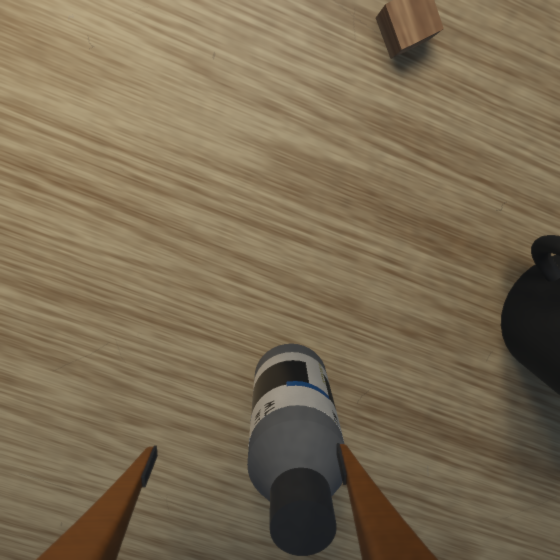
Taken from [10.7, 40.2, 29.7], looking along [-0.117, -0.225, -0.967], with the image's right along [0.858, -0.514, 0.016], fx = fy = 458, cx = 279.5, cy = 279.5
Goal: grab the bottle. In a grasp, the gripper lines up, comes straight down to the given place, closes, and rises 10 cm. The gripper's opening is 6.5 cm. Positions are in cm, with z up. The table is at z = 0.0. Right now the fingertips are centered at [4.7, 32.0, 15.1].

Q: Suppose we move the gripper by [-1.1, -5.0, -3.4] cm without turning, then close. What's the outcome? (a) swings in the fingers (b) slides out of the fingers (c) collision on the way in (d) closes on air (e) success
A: e

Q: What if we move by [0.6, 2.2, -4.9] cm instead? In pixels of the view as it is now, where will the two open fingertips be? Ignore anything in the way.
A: [166, 340] and [309, 339]

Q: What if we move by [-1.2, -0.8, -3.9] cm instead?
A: [167, 422] and [311, 420]

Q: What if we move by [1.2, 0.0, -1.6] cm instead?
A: [192, 411] and [357, 409]

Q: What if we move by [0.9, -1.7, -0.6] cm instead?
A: [207, 463] and [376, 460]
